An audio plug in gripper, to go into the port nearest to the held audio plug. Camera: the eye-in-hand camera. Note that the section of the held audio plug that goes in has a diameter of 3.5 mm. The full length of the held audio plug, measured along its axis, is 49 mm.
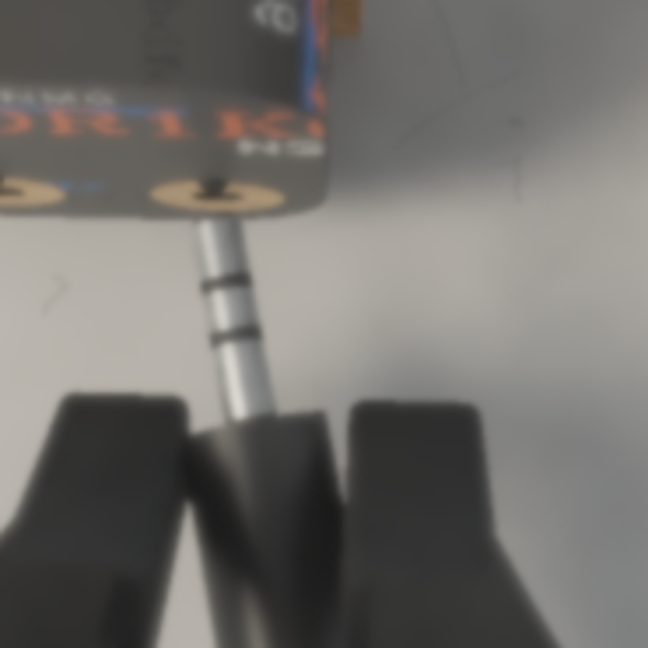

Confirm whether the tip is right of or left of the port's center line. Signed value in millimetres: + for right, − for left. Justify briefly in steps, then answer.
Tip at (214, 216), port at (217, 196)
Gap along the axis ≈ 2.4 mm
Pushed straight in, it lands at (215, 180)
Its miss has a component of 2.7 px left
Scale that way ≈ 14.74 px/mm
Offset = 2.7 / 14.74 = 0.2 mm
Answer: -0.2
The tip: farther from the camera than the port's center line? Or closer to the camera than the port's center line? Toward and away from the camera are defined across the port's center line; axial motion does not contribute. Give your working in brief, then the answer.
Tip at (214, 216), port at (217, 196)
Gap along the axis ≈ 2.4 mm
Pushed straight in, it lands at (215, 180)
Its miss has a component of 15.5 px closer to the camera
Scale that way ≈ 3.02 px/mm
Offset = 15.5 / 3.02 = 5.1 mm
Answer: Closer
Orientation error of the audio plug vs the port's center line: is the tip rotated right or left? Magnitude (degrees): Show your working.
Tip at (214, 216)
20 mm back along its center line: (269, 518)
If it were straight, that would be at (202, 523)
The difference has a component of 66.8 px right
At about 15.61 px/mm, that's 66.8 / 15.61 = 4.3 mm
Its rear end leans asin(4.3 / 20) = 12° that way, so its tip points left
Answer: Left, 12°
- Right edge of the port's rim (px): (244, 197)
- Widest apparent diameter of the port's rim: 54 px
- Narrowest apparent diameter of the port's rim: 11 px
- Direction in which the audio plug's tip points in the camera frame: [-0.18, -0.95, 0.25]
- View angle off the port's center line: 78°
